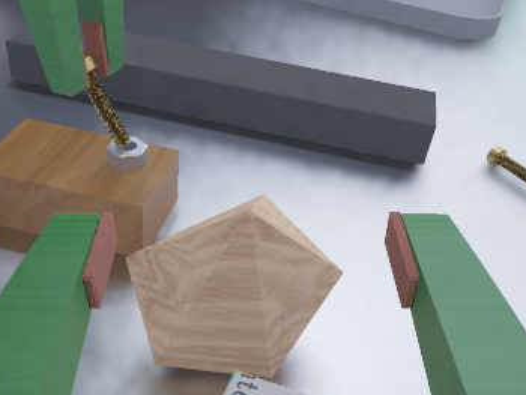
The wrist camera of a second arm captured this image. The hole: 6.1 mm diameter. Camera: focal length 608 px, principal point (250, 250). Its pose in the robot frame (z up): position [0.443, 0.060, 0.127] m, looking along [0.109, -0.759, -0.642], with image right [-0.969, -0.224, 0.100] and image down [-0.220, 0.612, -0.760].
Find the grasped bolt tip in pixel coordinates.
(123, 143)

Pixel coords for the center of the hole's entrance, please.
(127, 145)

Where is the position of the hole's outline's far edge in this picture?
(127, 140)

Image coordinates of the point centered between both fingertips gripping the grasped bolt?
(90, 80)

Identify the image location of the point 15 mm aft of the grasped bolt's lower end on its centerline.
(100, 100)

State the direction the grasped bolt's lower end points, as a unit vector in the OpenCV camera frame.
[0.35, 0.75, 0.56]

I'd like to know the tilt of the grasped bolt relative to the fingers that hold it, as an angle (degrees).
20

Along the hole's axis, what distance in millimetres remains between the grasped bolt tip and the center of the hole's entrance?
1.2 mm

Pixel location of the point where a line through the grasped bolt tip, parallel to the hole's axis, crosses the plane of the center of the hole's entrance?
(124, 146)

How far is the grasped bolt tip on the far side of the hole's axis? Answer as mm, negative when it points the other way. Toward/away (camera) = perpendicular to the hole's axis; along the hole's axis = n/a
-0.8

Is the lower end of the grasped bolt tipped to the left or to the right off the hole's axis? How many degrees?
25° right

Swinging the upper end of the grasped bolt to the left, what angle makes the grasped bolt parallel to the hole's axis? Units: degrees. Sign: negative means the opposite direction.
-25

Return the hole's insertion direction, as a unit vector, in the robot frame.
[0.00, 0.00, -1.00]

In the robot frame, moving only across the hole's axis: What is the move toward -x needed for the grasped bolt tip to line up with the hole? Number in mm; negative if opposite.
0.6

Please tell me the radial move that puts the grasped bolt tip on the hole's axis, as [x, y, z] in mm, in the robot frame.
[-0.6, -1.1, 0.0]

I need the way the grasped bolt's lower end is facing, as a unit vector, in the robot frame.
[-0.45, -0.04, -0.89]

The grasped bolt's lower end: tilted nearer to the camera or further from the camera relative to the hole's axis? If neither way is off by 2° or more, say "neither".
nearer

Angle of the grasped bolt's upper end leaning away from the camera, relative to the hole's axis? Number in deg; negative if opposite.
9
